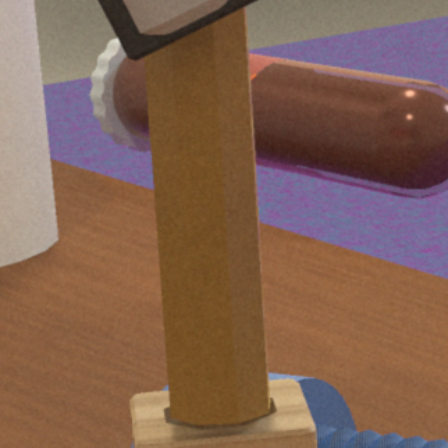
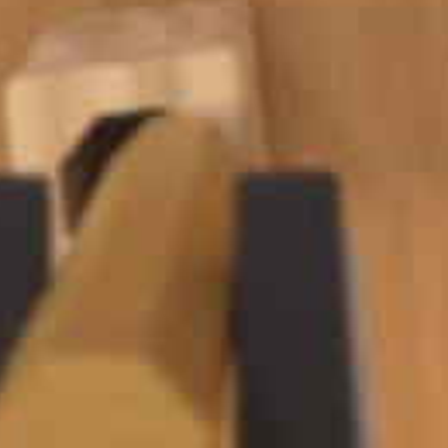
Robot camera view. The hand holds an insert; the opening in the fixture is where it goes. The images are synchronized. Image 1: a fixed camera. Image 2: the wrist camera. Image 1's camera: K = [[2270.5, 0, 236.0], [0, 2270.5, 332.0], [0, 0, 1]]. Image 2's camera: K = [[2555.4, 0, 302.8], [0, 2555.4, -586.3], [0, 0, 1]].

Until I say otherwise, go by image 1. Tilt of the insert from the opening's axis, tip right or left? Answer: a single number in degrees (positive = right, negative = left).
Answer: -1

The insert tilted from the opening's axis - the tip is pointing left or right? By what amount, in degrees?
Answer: Left, 1°

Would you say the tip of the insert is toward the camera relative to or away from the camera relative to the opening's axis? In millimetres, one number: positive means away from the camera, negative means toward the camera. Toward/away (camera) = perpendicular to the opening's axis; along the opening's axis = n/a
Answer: -3.0
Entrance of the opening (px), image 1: (219, 410)
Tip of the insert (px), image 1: (220, 409)
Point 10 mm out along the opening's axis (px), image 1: (211, 309)
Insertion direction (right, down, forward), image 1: [0.08, 0.96, 0.27]
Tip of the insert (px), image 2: (180, 186)
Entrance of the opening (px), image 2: (137, 189)
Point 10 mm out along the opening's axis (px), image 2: (130, 216)
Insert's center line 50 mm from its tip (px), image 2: (131, 351)
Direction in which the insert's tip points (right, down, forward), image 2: [0.00, 0.14, 0.99]
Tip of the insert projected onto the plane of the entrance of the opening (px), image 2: (181, 183)
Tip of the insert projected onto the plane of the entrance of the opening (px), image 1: (221, 419)
